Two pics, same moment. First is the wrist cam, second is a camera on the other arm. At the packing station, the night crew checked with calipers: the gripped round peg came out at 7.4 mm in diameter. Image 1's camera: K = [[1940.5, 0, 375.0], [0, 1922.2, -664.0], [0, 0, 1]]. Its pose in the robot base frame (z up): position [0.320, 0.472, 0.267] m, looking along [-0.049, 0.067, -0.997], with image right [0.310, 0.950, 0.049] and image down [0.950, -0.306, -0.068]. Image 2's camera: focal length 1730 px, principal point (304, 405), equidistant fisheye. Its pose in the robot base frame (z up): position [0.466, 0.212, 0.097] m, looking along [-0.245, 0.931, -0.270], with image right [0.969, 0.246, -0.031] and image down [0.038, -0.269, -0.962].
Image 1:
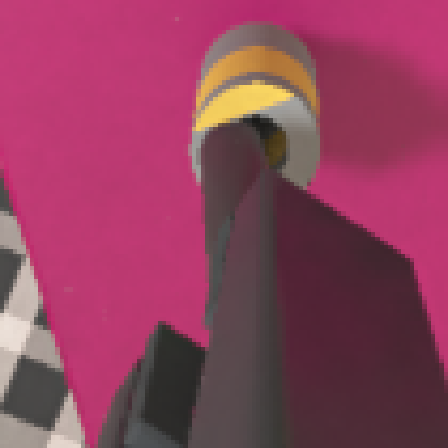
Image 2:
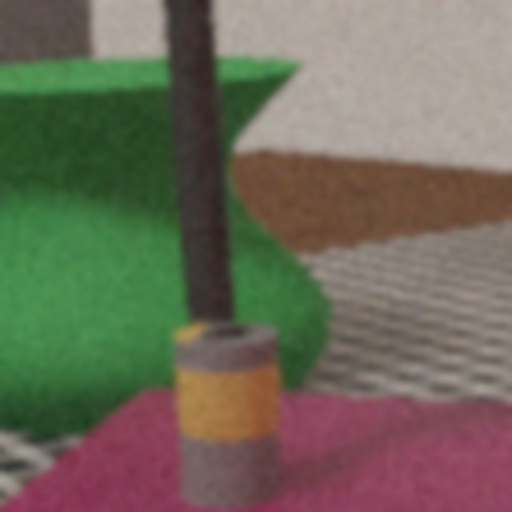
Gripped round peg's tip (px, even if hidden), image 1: (231, 152)
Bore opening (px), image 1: (255, 148)
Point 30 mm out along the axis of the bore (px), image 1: (251, 255)
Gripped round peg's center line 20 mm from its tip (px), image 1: (238, 204)
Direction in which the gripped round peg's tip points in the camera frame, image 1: [-0.11, 0.15, 0.98]
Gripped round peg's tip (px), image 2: (212, 322)
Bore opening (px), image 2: (225, 333)
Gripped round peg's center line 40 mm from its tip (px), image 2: (191, 44)
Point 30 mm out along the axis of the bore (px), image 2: (217, 128)
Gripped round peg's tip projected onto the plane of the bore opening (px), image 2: (212, 337)
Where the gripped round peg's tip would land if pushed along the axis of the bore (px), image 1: (231, 145)
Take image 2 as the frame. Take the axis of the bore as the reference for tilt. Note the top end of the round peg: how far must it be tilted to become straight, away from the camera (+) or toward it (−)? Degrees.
-6°
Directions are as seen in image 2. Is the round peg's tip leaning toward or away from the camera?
It's leaning toward the camera.
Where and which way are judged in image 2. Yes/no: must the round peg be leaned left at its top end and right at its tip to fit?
no
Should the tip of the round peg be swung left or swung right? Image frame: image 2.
It should be swung left.
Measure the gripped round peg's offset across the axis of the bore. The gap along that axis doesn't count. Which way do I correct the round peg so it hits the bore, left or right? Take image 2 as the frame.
right
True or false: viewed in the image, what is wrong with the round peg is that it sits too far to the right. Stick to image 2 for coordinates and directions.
False
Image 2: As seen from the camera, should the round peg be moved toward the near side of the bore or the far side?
far
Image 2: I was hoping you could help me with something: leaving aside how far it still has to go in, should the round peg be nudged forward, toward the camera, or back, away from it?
back
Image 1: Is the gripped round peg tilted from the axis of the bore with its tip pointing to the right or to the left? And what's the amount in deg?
Left, 3°
